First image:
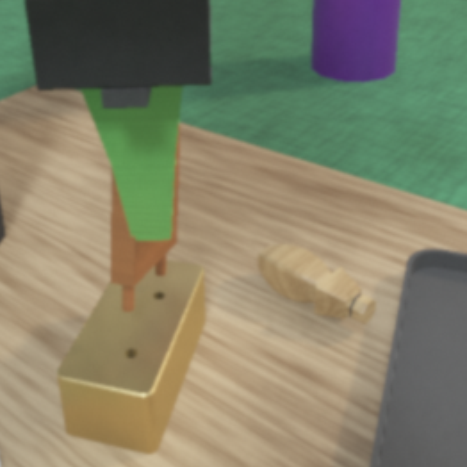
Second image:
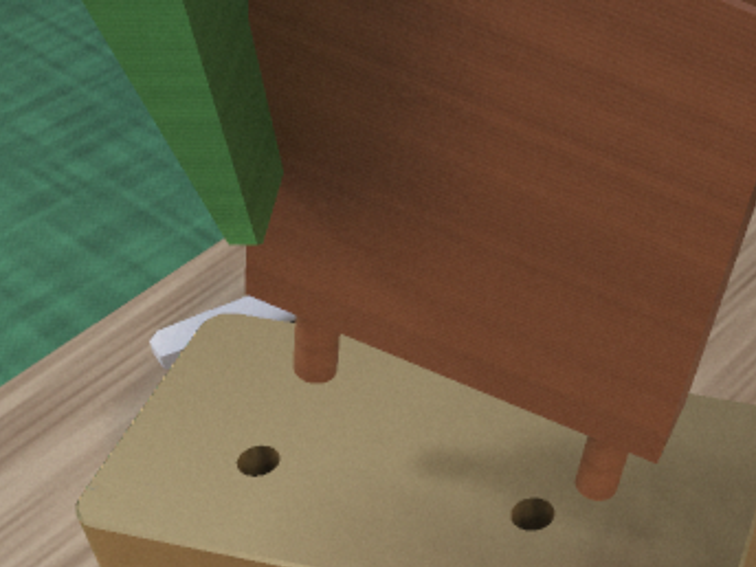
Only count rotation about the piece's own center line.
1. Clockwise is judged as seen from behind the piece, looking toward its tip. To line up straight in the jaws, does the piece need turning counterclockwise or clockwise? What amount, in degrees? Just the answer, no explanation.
18.4° counterclockwise

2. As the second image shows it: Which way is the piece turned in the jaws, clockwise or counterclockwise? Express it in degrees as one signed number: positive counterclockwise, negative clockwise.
-18.4

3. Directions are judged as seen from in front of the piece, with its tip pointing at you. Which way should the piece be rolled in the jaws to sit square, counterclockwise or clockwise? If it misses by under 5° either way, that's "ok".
clockwise

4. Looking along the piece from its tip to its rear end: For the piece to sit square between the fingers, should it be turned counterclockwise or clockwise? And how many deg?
18.4° clockwise
